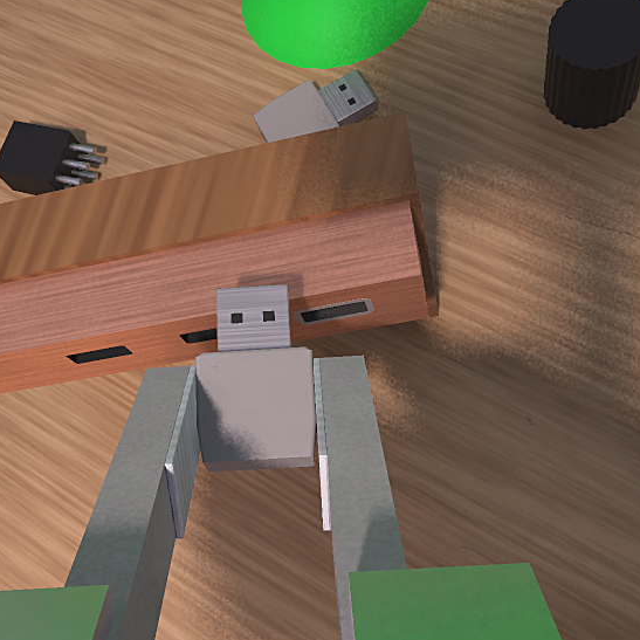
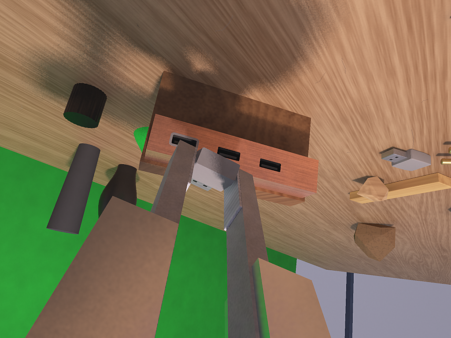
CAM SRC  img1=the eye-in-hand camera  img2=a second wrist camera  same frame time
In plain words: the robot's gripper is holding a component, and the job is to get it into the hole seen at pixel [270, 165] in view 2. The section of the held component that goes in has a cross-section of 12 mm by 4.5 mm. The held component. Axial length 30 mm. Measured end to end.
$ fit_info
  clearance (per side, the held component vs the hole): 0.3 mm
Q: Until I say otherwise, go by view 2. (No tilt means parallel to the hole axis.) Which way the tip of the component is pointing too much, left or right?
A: It points too much to the left.

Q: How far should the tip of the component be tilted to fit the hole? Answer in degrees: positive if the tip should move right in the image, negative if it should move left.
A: +3°

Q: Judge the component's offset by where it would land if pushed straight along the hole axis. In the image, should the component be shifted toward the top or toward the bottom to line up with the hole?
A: Toward the top

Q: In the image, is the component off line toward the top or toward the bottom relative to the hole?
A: Toward the bottom

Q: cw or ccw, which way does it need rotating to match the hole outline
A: ccw

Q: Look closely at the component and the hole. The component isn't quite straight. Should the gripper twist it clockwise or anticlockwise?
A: anticlockwise
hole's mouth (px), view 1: (99, 354)
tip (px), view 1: (252, 290)
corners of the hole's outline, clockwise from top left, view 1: (65, 355), (123, 345), (133, 353), (76, 364)
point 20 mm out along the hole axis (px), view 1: (101, 450)
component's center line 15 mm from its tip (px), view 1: (256, 375)
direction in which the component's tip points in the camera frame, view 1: [-0.05, -0.96, 0.28]
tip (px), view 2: (198, 182)
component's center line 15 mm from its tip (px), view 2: (207, 174)
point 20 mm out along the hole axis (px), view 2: (288, 153)
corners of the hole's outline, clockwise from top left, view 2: (260, 158), (281, 163), (280, 172), (259, 166)
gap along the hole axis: 2 mm
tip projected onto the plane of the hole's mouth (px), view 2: (197, 183)
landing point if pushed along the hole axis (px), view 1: (251, 278)
